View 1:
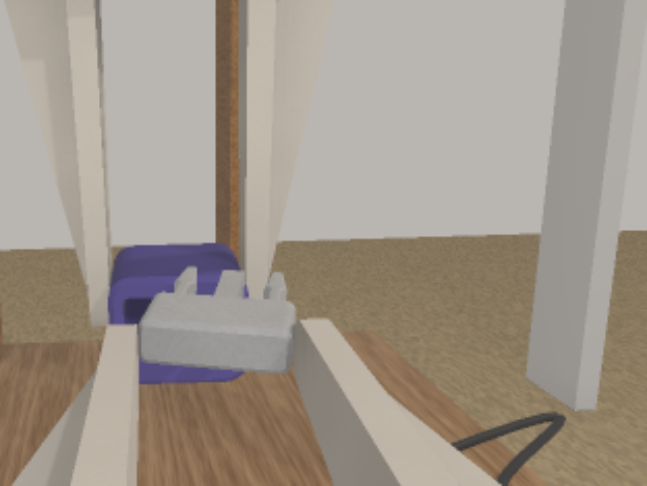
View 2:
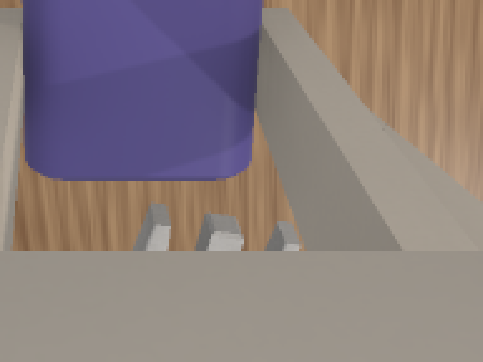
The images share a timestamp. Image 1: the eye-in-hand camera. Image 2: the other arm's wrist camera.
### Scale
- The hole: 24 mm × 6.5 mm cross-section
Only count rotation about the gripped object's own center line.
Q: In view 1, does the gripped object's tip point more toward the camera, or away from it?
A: away
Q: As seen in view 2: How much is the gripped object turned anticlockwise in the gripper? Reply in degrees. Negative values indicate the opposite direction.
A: 2
